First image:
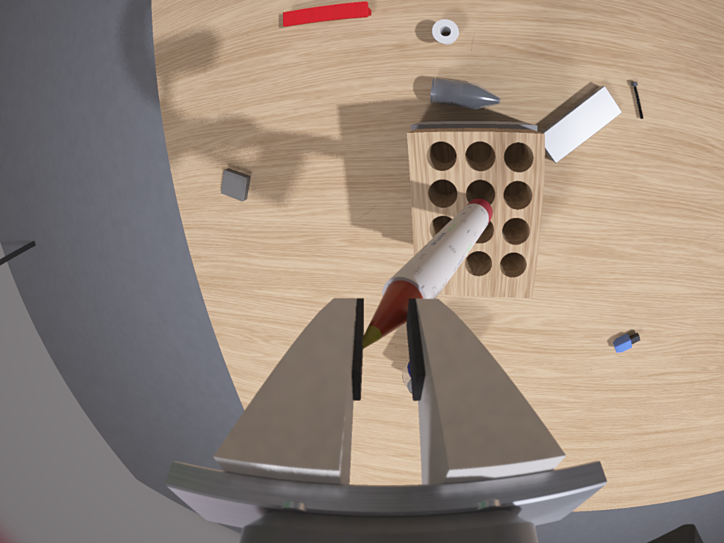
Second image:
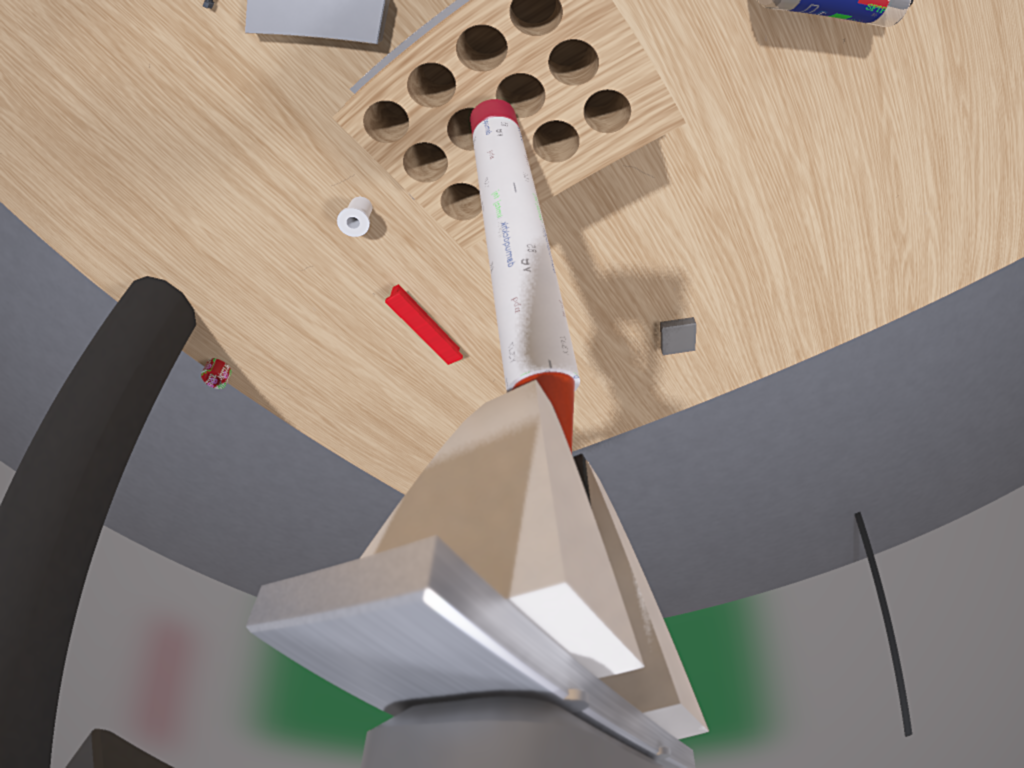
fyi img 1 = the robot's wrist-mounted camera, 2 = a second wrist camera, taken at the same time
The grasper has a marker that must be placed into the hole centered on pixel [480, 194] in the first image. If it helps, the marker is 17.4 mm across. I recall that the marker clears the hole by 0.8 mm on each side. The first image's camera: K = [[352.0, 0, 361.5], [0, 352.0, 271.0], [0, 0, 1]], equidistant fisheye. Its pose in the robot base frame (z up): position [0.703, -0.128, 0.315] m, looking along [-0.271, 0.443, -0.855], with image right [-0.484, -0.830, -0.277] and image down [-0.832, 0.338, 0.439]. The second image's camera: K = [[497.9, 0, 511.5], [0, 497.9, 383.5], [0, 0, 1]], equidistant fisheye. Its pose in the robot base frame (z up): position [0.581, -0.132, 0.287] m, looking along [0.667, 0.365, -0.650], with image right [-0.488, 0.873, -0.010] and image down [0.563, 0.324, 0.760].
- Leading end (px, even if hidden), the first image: [479, 211]
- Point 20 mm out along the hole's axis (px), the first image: [481, 202]
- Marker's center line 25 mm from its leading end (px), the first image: [470, 222]
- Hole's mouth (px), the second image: [470, 129]
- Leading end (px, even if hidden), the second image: [492, 116]
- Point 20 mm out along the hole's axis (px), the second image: [466, 148]
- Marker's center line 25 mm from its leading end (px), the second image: [499, 152]
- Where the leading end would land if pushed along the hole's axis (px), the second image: [493, 115]
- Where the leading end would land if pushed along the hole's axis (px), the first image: [479, 210]
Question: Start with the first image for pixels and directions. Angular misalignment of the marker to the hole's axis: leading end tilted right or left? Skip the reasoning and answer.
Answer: Right
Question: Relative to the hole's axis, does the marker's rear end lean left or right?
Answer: Left
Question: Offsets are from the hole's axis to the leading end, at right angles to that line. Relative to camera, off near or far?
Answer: Far
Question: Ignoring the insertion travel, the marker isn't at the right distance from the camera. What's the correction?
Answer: Bring it closer to the camera.
